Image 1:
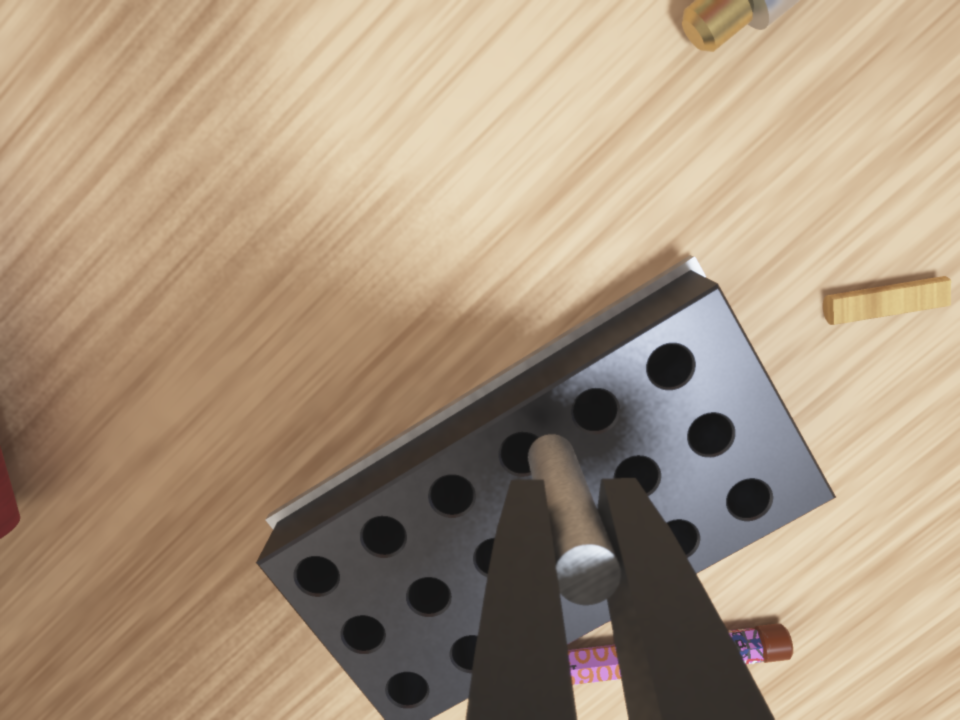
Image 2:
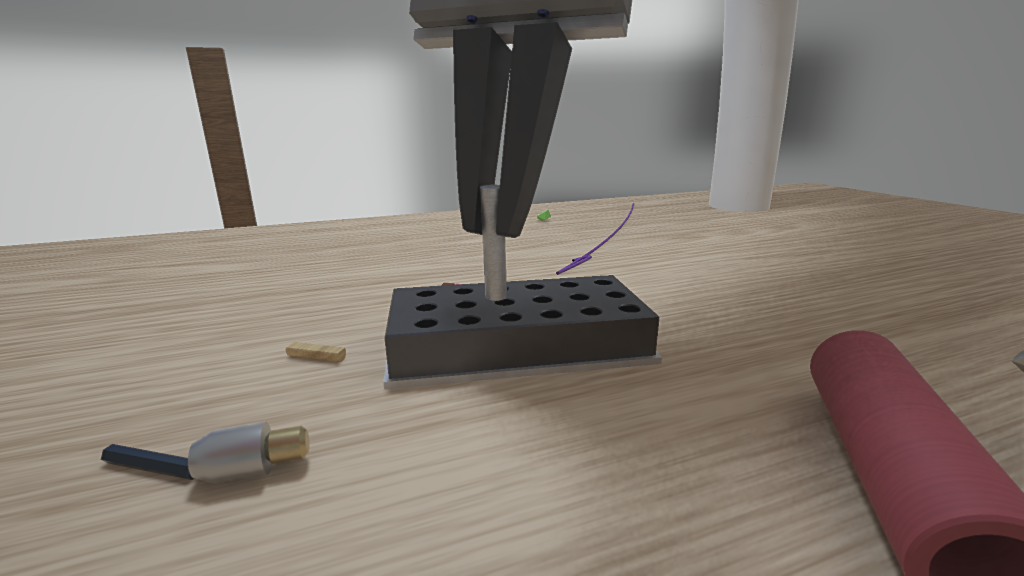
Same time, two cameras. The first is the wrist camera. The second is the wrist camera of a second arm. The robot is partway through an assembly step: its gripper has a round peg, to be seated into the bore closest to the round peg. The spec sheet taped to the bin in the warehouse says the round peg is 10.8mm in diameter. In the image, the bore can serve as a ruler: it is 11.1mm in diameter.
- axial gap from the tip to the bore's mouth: 12 mm
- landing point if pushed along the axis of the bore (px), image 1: (546, 437)
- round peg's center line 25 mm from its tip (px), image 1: (564, 500)
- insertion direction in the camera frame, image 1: [-0.01, -0.27, 0.96]
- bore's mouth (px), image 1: (522, 454)
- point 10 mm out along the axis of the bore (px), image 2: (510, 298)
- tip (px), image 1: (551, 456)
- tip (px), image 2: (496, 296)
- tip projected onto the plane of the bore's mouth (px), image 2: (496, 318)

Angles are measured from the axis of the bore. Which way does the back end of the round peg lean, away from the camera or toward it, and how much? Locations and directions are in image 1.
Toward the camera, 2 degrees.

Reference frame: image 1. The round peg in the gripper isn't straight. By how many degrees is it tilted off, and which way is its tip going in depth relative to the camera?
2°, tip away from the camera

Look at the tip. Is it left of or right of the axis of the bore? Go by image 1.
right

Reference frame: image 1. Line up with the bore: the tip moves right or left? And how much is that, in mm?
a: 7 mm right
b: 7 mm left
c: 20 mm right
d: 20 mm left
b
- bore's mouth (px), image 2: (510, 316)
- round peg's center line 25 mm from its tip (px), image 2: (494, 248)

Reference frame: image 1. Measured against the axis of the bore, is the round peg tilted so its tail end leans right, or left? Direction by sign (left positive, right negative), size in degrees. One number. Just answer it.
-1
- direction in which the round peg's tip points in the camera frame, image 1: [-0.01, -0.23, 0.97]

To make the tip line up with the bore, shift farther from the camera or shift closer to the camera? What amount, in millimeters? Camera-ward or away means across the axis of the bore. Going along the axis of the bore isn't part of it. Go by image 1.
3 mm farther
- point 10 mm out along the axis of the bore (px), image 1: (525, 470)

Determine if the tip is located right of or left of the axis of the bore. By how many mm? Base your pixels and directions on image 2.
7 mm left

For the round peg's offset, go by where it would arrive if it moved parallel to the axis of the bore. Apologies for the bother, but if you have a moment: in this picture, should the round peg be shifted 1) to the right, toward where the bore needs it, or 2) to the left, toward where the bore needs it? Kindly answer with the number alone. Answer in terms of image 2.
1

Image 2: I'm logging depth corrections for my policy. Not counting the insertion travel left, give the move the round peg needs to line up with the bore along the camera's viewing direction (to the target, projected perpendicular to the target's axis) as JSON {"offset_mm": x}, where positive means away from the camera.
{"offset_mm": 2}

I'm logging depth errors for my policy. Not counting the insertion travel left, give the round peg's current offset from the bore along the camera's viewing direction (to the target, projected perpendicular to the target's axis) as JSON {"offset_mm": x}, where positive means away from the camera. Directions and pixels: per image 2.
{"offset_mm": -2}

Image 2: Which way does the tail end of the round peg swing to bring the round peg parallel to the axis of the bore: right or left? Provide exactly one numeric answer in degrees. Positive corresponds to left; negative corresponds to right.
-1

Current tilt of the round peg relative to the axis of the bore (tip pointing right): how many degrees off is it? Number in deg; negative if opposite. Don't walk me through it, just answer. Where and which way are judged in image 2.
1
